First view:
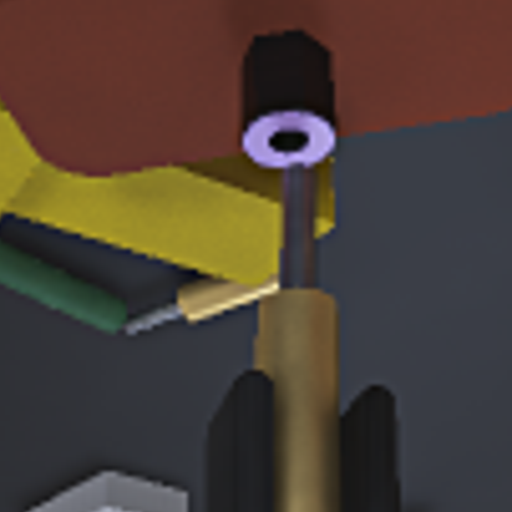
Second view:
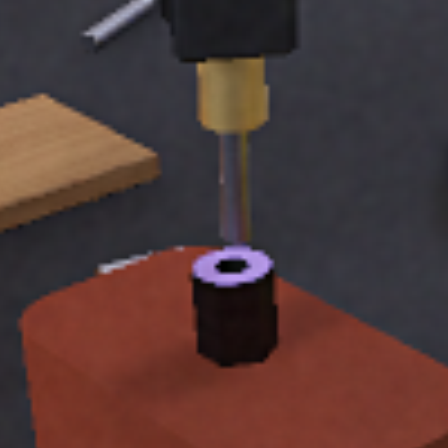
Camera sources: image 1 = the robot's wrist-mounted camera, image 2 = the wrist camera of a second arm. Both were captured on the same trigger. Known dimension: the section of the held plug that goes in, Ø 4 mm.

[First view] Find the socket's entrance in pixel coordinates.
(289, 140)
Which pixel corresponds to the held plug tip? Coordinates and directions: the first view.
(299, 169)
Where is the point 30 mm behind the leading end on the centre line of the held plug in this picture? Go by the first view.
(298, 411)
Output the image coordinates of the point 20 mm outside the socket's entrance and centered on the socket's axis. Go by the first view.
(296, 290)
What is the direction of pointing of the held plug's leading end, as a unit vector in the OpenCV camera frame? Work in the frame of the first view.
[-0.04, -0.90, 0.42]
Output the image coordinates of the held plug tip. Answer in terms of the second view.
(237, 240)
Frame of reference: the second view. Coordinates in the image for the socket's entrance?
(232, 266)
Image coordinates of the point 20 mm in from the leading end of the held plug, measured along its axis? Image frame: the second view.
(232, 104)
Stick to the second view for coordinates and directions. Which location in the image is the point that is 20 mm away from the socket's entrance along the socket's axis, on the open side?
(221, 129)
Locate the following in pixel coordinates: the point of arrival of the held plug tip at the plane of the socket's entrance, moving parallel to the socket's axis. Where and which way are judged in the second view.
(239, 260)
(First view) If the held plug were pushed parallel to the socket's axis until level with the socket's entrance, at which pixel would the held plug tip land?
(298, 148)
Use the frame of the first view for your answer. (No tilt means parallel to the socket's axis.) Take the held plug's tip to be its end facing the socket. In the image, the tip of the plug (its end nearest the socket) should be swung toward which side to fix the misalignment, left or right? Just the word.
left
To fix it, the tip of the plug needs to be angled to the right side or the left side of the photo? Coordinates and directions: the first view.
It needs to be angled to the left side.
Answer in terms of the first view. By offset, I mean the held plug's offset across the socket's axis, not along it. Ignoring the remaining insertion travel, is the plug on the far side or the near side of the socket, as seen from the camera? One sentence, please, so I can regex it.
It is on the far side.
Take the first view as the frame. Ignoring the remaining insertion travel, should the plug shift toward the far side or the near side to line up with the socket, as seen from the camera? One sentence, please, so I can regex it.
It should shift toward the near side.
